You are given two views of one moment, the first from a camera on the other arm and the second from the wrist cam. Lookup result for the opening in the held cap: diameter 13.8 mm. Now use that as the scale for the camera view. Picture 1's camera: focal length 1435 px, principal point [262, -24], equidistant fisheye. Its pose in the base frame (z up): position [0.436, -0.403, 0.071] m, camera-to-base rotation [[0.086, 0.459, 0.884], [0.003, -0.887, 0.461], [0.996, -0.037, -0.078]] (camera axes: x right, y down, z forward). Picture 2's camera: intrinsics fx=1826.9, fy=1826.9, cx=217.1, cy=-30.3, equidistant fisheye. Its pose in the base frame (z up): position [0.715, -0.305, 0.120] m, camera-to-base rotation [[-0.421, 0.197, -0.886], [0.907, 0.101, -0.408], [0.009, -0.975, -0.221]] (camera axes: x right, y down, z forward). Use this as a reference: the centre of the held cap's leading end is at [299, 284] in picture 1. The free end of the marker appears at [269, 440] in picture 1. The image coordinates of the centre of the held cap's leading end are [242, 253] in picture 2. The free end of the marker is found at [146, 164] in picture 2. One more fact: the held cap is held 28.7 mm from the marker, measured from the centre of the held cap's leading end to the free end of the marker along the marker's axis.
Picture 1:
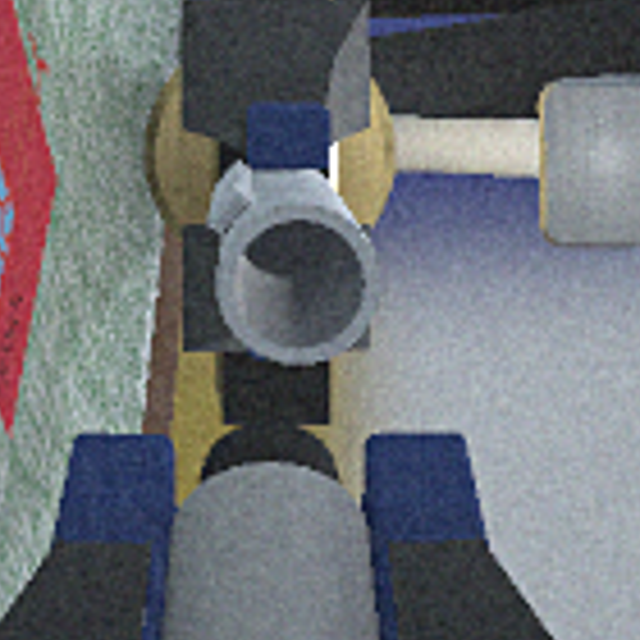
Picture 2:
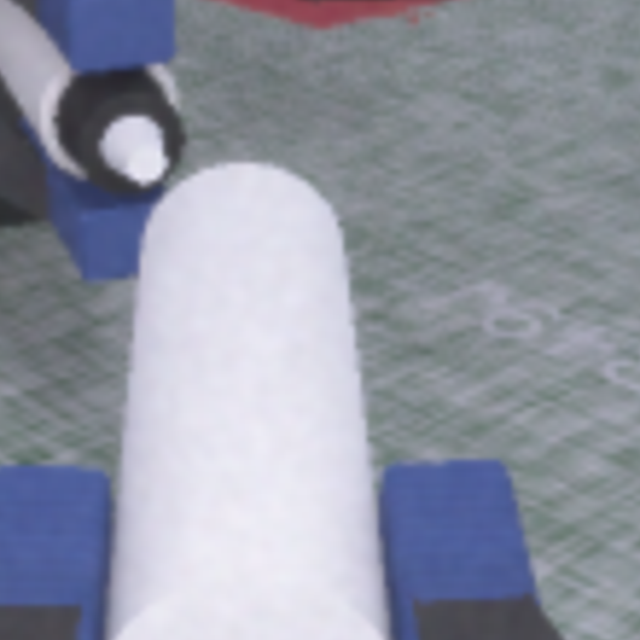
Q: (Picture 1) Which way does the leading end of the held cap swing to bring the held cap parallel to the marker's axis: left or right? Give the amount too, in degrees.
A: 1° left
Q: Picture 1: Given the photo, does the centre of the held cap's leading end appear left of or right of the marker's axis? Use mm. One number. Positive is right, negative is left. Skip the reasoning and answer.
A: 3.2
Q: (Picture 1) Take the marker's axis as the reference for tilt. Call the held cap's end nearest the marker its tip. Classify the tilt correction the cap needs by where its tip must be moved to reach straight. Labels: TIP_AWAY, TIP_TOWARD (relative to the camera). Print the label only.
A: TIP_AWAY
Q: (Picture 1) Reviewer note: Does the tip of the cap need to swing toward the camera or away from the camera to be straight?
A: The tip needs to swing 18° away from the camera.
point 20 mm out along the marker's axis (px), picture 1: [268, 329]
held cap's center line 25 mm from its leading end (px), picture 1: [291, 251]
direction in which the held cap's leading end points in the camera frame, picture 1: [0.01, -0.05, -1.00]
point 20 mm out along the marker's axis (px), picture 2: [207, 246]
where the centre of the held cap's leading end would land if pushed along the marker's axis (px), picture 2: [149, 134]
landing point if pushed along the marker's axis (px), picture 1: [306, 436]
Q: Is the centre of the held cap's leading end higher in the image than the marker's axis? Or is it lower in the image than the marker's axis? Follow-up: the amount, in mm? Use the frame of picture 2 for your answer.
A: 3.2 mm higher
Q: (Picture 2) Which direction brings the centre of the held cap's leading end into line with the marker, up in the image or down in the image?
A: down
